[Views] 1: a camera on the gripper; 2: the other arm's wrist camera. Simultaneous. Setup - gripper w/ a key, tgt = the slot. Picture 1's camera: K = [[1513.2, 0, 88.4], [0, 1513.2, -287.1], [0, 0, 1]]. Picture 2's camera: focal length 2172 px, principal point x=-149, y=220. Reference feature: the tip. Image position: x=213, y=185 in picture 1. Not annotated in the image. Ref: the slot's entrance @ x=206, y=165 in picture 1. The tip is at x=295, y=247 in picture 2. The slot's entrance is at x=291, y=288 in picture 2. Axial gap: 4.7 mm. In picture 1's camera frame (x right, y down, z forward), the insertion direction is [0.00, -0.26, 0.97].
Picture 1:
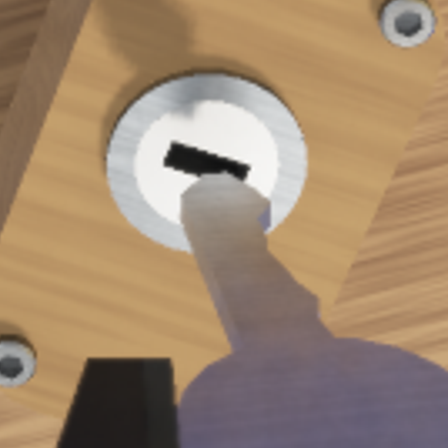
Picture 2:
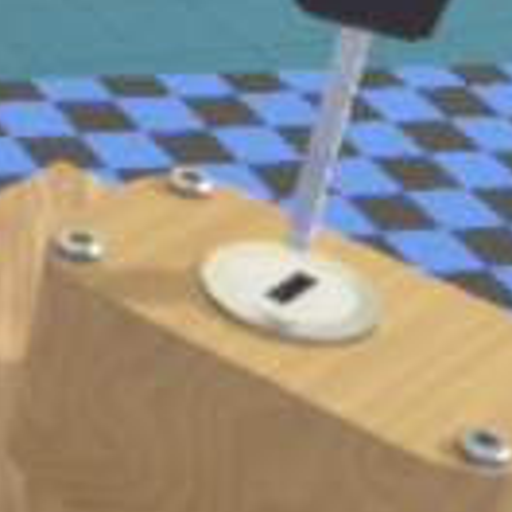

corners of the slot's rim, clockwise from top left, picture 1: x=171, y=139, x=252, y=165, x=241, y=190, x=161, y=165
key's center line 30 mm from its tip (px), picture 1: x=314, y=405
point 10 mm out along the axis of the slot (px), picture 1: x=215, y=225
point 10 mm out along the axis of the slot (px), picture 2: x=313, y=207
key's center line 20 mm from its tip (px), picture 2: x=345, y=70
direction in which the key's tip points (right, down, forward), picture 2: [-0.19, 0.92, 0.33]
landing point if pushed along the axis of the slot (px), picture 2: x=285, y=285
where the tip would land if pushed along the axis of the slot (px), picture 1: x=209, y=159

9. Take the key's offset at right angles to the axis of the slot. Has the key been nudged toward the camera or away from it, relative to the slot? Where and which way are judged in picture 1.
Toward it

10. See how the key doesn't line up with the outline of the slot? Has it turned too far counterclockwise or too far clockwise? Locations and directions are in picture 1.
counterclockwise

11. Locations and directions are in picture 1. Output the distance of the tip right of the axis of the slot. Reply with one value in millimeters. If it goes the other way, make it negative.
0.4

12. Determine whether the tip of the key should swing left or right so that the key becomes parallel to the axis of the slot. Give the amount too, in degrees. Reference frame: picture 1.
right, 9.7 degrees

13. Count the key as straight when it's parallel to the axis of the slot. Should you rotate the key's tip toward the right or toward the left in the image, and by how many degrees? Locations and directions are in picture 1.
Toward the right, 9.7°

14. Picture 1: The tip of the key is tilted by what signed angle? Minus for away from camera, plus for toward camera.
+1.8°

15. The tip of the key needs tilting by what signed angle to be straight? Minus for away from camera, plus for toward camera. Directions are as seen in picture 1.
-1.8°
